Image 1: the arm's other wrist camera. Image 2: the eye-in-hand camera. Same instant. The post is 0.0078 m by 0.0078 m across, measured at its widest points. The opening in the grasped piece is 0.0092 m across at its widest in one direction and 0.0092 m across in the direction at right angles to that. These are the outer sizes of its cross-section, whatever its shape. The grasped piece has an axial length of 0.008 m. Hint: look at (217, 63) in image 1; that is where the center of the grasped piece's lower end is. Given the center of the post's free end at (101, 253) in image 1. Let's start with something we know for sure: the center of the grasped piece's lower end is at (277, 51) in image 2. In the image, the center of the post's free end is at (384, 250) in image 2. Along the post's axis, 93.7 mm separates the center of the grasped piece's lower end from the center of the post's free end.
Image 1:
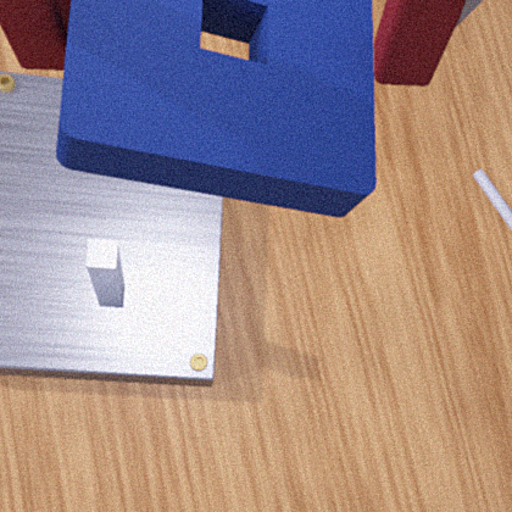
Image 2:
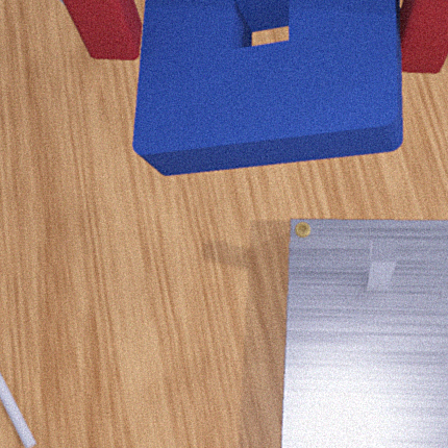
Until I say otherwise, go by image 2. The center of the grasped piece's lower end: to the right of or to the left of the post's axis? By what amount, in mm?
Left, 25.1 mm

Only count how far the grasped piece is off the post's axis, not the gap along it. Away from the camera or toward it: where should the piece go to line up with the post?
Toward it

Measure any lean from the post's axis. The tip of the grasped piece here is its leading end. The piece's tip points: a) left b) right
b

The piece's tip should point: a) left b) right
a

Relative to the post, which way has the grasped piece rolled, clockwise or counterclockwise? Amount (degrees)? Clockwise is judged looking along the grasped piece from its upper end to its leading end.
Counterclockwise, 0.9°
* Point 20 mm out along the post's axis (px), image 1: (94, 224)
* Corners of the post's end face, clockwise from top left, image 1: (88, 239), (117, 241), (115, 268), (85, 265)
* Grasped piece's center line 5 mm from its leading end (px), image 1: (228, 41)
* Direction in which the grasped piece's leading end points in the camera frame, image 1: [-0.35, 0.21, 0.91]
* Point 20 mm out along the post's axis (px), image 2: (389, 229)
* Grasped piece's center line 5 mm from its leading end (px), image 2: (267, 32)
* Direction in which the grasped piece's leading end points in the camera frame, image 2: [0.26, 0.21, 0.94]
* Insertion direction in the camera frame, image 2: [0.06, 0.22, 0.97]
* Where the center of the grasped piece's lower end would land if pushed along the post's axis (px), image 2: (307, 235)
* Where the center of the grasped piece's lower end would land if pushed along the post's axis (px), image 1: (192, 277)

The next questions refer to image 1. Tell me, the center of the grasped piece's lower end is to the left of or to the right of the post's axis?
Right
